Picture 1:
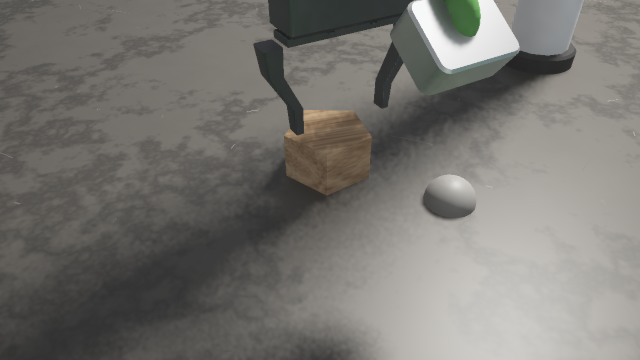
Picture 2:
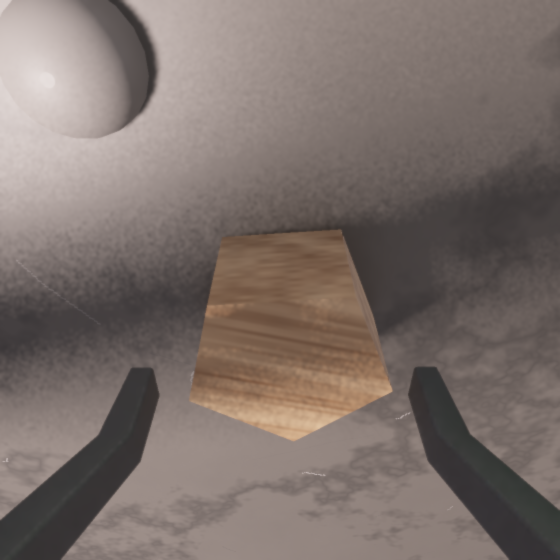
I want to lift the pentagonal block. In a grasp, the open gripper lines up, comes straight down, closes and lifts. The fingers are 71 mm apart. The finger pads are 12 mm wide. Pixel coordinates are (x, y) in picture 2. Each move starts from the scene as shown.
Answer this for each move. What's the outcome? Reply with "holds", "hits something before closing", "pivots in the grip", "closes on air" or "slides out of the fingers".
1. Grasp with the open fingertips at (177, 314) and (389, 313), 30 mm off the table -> holds
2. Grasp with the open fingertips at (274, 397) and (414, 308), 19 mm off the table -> holds
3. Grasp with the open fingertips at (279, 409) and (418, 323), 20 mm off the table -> holds
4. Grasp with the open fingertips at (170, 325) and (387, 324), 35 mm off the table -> holds
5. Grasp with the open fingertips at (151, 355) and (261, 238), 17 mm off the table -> slides out of the fingers
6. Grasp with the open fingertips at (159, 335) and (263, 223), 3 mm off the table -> slides out of the fingers
